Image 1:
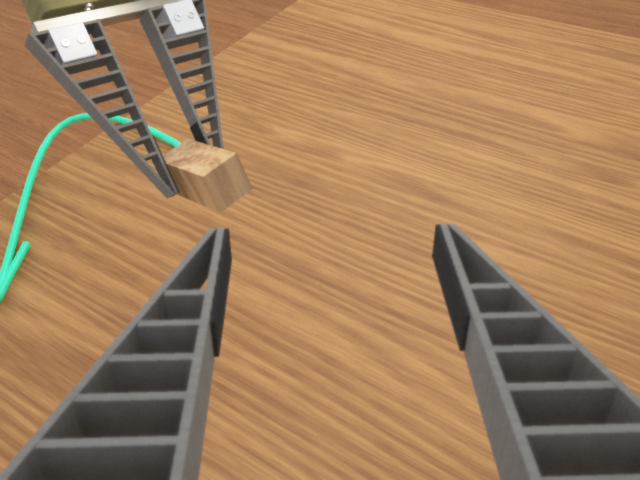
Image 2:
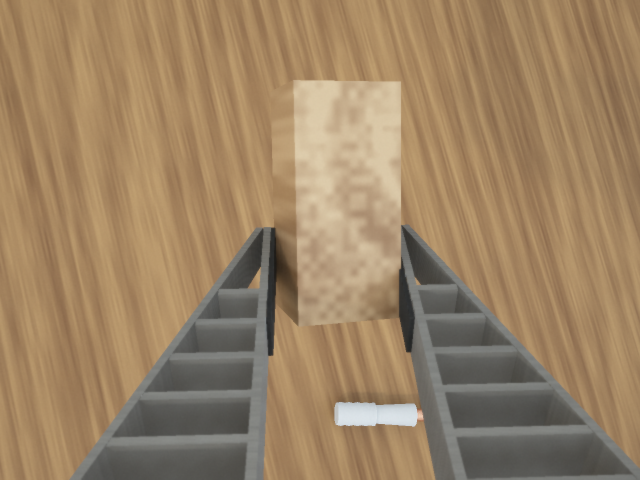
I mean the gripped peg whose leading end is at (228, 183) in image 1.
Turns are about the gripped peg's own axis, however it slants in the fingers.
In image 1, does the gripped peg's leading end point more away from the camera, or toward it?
toward
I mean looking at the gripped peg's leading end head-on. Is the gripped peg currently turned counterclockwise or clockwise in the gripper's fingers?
counterclockwise
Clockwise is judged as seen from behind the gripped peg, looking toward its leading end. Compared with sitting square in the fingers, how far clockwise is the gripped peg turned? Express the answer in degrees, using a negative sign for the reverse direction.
14
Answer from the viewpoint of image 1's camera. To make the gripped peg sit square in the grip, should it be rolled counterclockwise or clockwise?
clockwise
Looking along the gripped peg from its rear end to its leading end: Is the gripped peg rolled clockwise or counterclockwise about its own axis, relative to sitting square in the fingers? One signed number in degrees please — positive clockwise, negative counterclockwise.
14
